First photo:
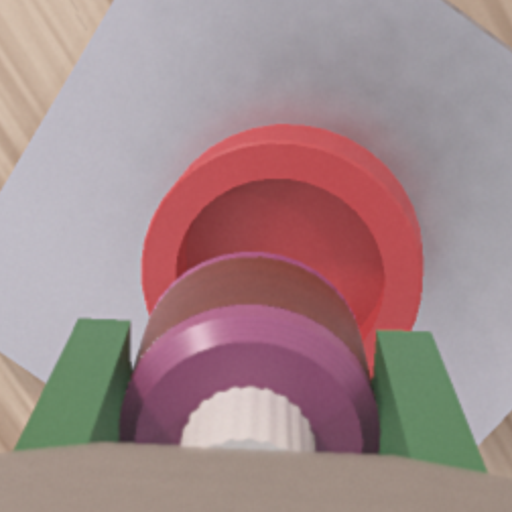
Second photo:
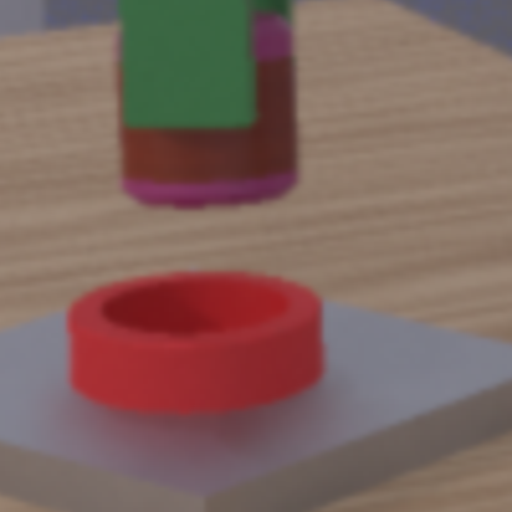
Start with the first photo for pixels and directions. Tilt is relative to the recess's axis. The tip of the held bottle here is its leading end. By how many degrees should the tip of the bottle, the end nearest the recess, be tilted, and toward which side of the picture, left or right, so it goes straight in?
6° to the right
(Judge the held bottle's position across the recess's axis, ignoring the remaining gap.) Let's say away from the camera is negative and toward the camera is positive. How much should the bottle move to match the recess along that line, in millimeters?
+3 mm
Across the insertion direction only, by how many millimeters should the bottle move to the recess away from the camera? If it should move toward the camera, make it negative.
-3 mm
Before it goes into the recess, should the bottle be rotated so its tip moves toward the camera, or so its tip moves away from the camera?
It should be rotated so its tip moves toward the camera.
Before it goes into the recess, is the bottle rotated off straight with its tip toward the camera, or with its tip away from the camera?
It's rotated with its tip away from the camera.
